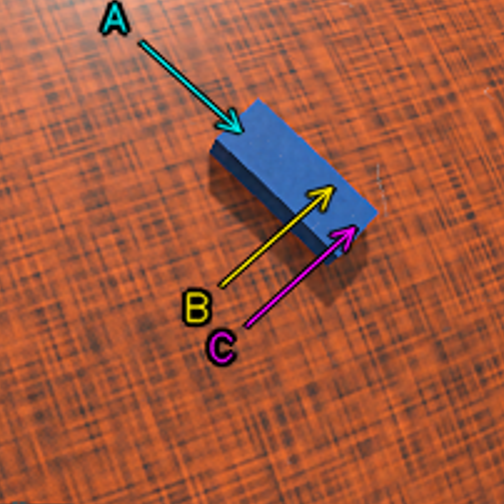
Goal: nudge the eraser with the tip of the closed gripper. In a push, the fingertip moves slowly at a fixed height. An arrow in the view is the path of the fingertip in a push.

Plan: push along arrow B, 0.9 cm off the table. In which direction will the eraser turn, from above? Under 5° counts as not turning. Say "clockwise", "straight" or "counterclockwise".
counterclockwise
